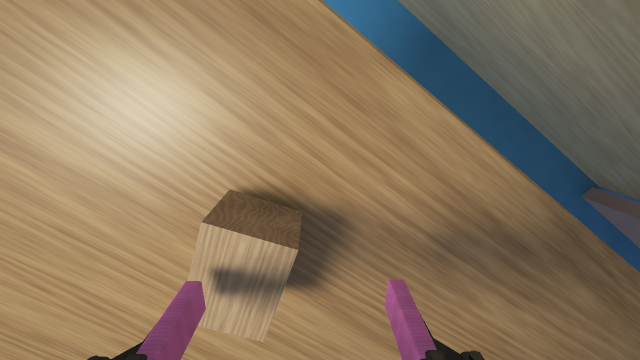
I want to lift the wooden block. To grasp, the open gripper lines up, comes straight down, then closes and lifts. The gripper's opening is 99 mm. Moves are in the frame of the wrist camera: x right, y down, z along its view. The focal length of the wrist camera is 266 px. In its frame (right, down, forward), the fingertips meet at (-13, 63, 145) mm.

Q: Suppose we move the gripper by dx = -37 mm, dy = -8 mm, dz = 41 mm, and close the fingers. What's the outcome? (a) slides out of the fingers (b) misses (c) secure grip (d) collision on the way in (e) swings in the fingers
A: c

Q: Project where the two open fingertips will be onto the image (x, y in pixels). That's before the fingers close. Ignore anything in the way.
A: (176, 258) and (318, 257)

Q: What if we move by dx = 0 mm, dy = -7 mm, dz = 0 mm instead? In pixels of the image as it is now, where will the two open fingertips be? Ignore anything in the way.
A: (204, 283) and (386, 281)

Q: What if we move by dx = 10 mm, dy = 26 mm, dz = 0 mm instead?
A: (222, 342) and (404, 340)

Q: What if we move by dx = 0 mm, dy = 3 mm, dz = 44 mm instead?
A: (231, 273) and (370, 271)

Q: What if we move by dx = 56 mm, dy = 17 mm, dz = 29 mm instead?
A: (309, 301) and (459, 300)

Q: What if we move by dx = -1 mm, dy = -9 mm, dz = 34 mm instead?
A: (225, 260) and (372, 259)

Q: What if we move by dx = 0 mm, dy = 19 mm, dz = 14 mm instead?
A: (214, 316) and (380, 314)

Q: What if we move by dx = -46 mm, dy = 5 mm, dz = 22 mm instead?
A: (146, 288) and (305, 287)
